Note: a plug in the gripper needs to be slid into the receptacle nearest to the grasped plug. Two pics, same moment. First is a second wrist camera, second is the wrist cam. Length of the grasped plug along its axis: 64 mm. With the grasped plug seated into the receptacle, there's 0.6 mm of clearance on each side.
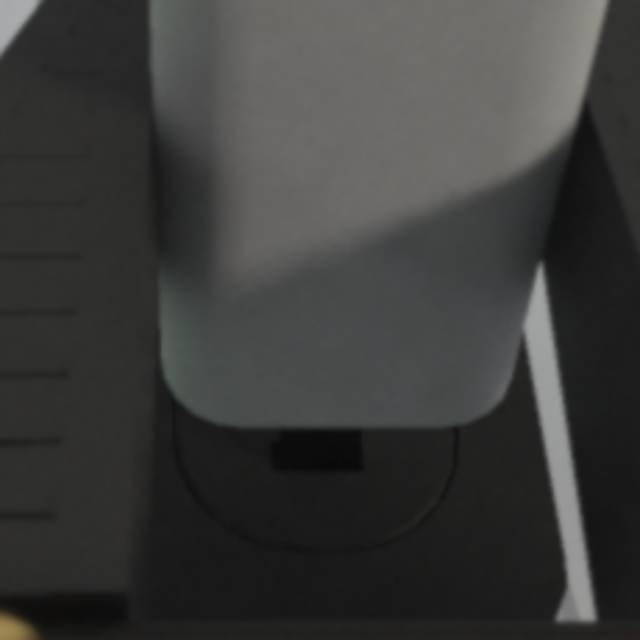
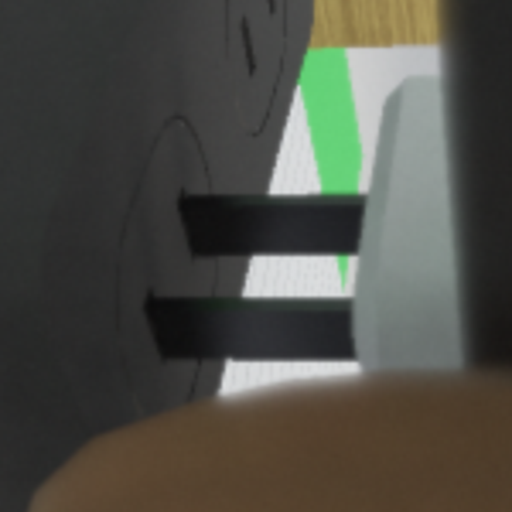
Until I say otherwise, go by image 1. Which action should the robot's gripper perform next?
It's lined up and straight, so guide it straight in.
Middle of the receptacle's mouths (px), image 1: [312, 387]
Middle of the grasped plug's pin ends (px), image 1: [313, 388]
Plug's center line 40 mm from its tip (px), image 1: [344, 53]
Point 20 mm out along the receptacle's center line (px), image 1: [326, 240]
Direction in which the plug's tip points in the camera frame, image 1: [-0.01, 0.73, 0.68]
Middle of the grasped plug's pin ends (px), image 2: [174, 275]
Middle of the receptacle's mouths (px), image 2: [173, 273]
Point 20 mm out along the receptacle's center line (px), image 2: [395, 273]
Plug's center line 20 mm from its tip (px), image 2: [397, 275]
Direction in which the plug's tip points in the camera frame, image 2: [-1.00, 0.01, 0.00]
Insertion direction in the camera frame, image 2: [-1.00, 0.01, 0.00]
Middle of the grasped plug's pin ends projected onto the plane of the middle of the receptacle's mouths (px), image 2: [172, 275]
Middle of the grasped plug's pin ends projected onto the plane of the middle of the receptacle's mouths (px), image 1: [313, 389]
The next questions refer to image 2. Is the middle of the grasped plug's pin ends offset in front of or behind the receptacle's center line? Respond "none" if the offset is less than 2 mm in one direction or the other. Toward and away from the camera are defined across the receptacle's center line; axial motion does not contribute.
none
